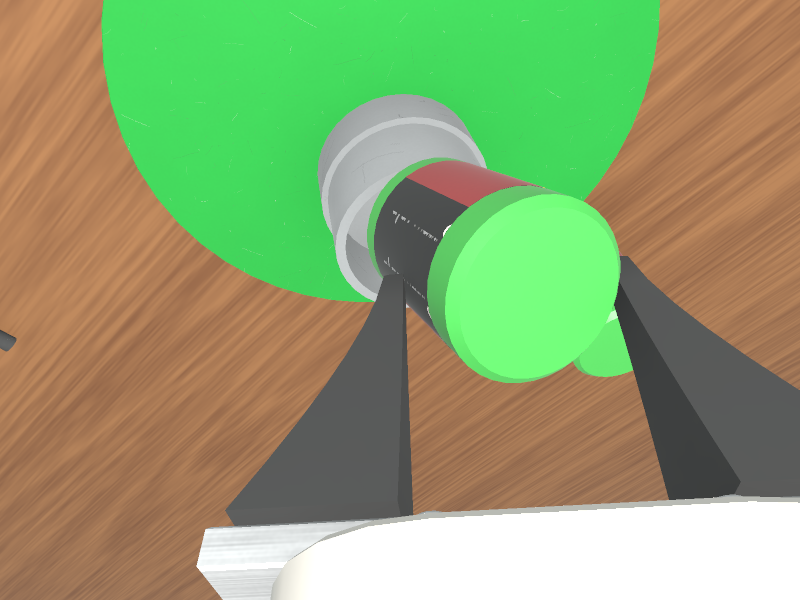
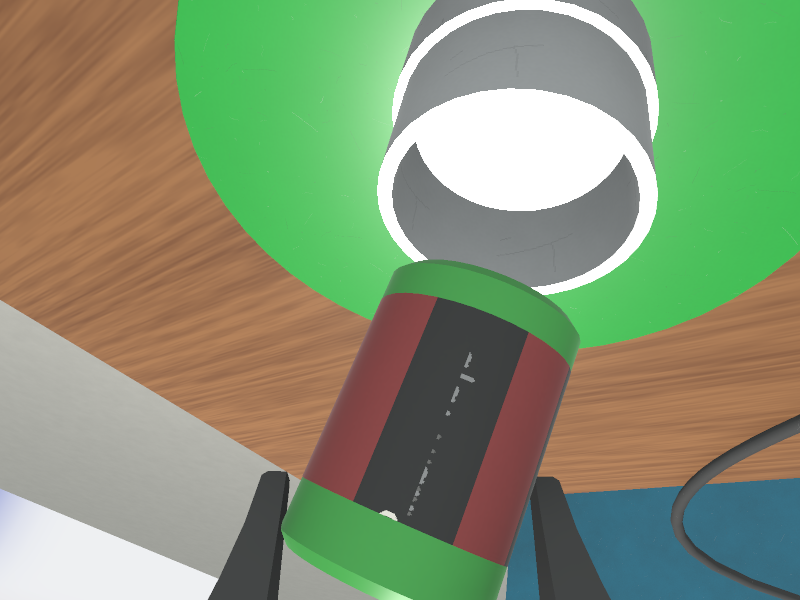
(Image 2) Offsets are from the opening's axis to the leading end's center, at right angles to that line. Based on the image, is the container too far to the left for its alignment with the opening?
Yes
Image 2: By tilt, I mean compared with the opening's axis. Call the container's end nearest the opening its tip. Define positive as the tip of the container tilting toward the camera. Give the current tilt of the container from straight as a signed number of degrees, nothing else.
17
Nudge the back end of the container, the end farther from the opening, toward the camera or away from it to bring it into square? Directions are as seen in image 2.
Toward the camera
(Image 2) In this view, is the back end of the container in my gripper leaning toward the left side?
Yes
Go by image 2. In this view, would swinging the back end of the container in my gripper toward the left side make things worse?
Yes
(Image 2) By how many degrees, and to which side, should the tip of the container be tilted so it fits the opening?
13° to the left
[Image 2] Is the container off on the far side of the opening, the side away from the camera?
Yes
